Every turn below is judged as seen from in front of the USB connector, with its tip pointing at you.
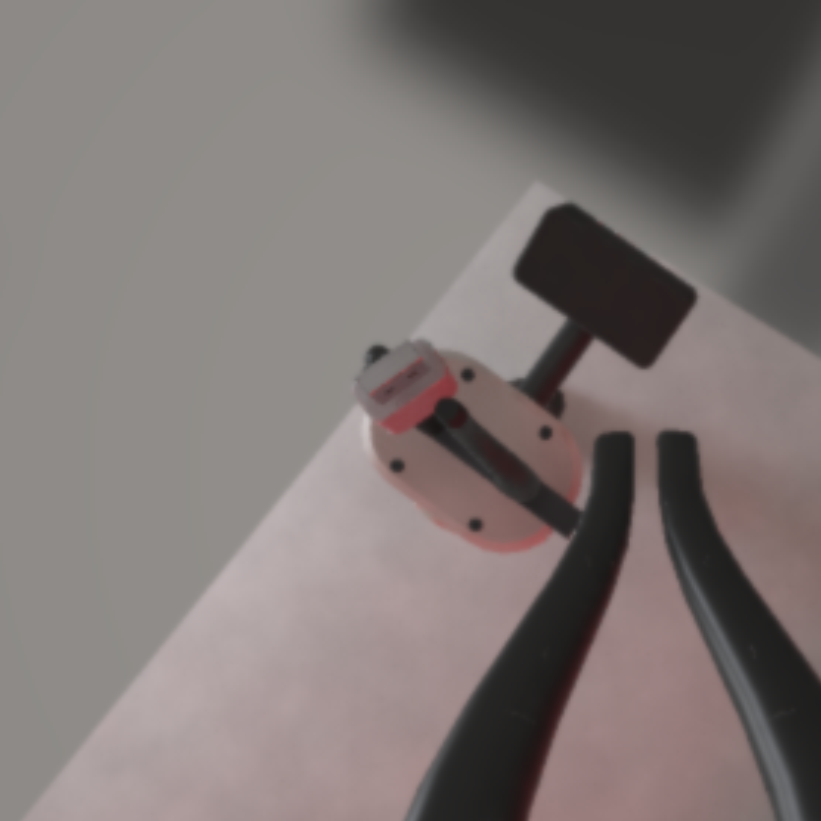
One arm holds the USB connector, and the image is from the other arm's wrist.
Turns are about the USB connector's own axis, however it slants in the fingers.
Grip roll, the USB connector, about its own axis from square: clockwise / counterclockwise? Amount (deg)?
Clockwise, 16.5 deg
